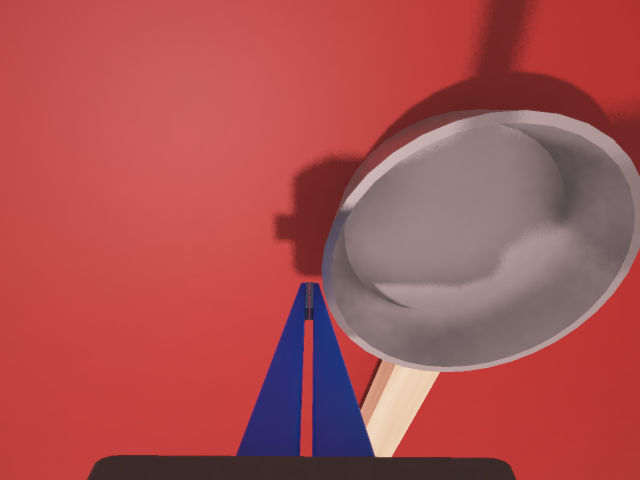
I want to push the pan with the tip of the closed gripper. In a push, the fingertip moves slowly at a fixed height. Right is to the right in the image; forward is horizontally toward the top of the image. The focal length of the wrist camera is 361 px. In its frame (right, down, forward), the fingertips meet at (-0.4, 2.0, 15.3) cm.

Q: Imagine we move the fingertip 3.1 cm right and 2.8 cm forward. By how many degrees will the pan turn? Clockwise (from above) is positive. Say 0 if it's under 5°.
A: 29

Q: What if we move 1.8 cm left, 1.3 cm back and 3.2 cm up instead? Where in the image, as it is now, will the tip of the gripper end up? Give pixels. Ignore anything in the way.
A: (259, 371)
